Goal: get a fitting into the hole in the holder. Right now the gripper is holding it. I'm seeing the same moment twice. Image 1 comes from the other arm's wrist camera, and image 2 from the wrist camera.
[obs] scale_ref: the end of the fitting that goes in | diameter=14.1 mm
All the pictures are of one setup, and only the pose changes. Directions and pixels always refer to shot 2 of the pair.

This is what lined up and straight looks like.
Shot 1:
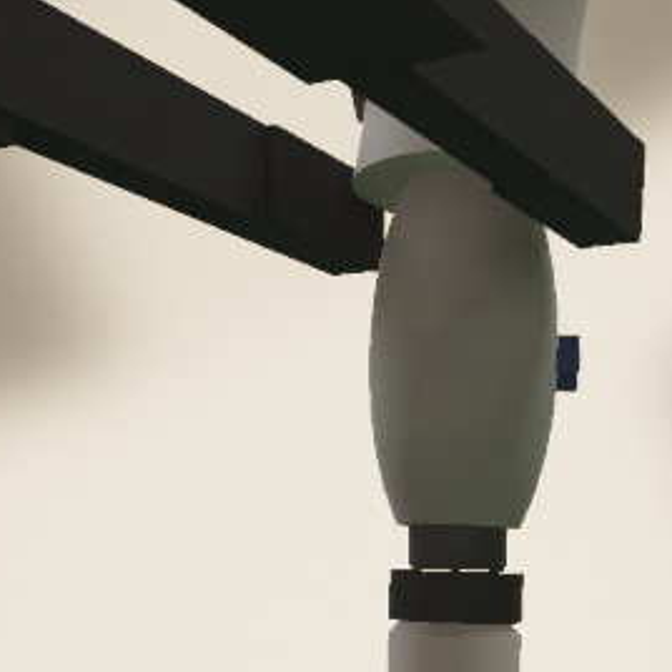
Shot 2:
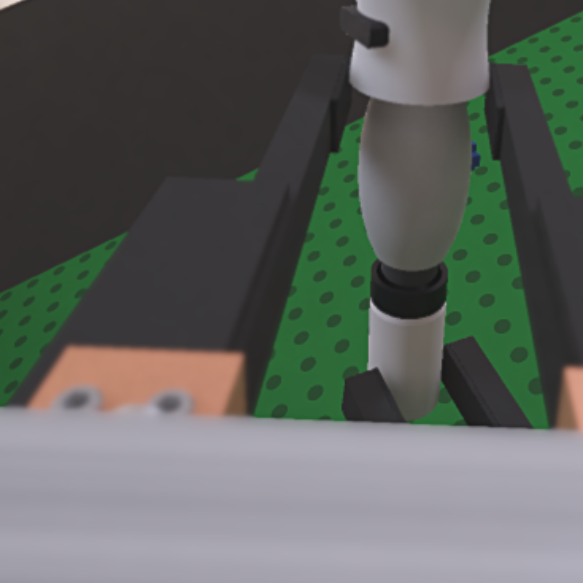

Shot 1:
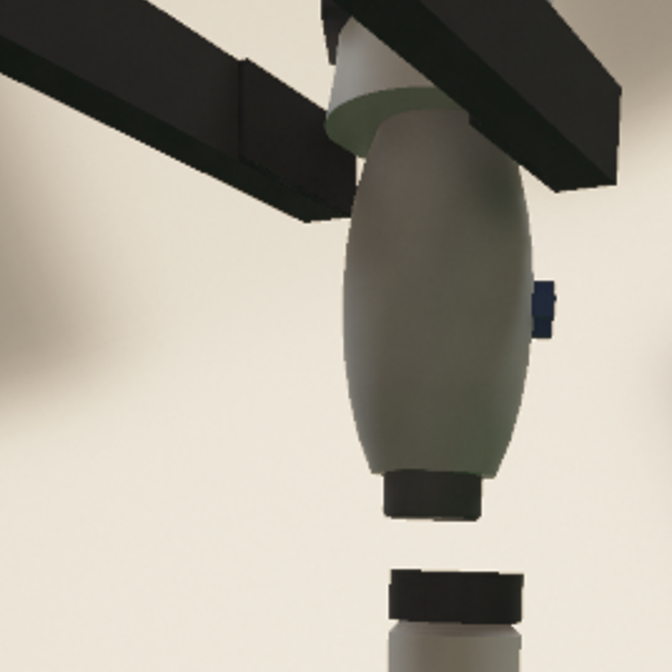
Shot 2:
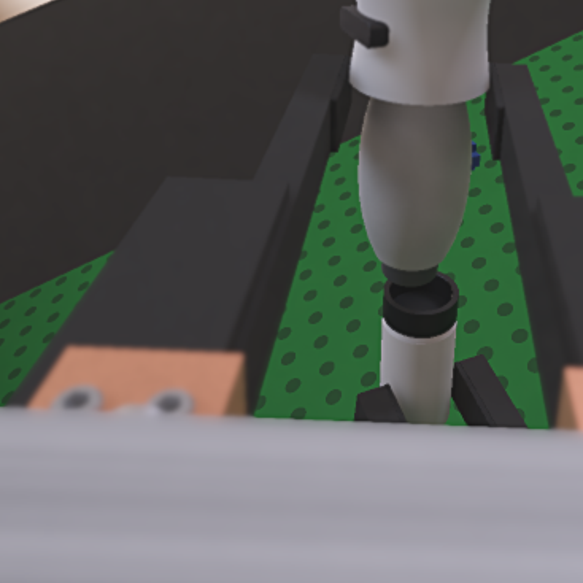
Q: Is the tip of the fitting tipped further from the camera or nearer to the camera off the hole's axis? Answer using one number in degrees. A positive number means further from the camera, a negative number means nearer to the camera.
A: 0
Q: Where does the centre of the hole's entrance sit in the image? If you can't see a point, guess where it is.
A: [421, 290]
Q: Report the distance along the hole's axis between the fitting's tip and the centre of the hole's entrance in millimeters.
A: 7.2 mm

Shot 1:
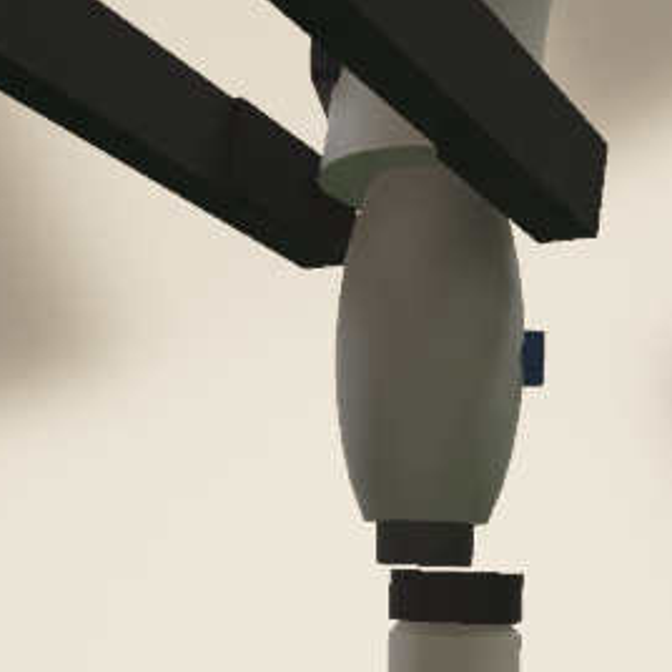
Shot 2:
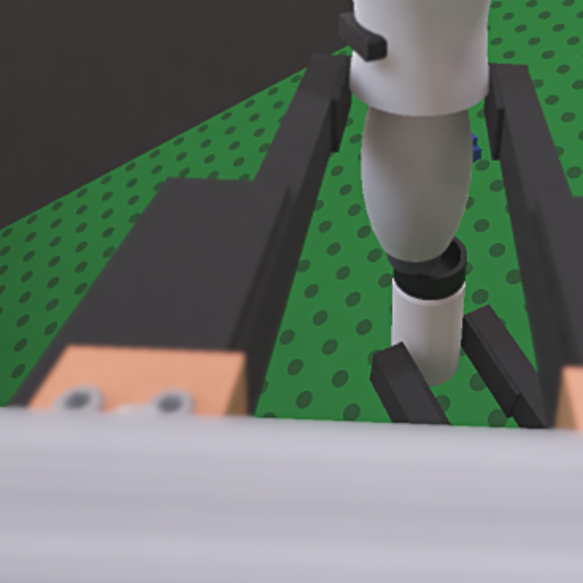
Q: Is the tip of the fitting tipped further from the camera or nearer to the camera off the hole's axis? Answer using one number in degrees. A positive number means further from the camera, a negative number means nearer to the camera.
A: 0
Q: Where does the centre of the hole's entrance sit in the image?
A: [430, 253]
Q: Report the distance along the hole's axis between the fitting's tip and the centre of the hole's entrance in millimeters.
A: 0.6 mm

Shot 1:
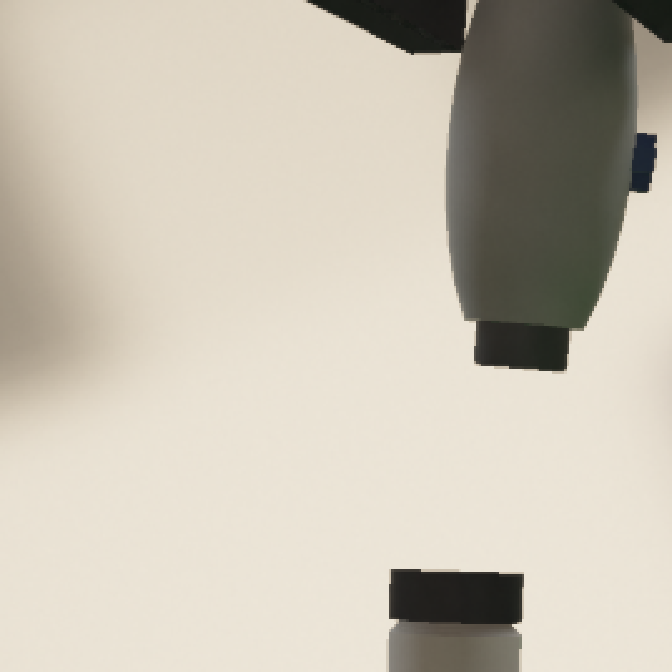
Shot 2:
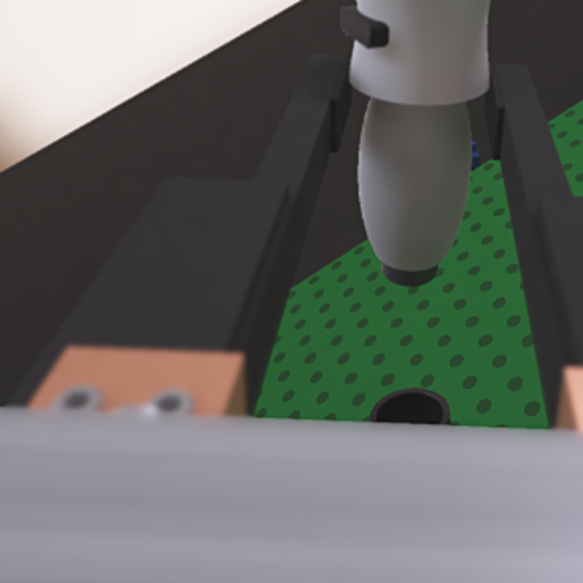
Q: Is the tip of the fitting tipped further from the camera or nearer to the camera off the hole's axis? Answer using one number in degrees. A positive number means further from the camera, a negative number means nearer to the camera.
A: 8
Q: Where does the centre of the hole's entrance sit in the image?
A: [409, 413]
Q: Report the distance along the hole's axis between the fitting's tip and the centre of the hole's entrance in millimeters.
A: 30.2 mm
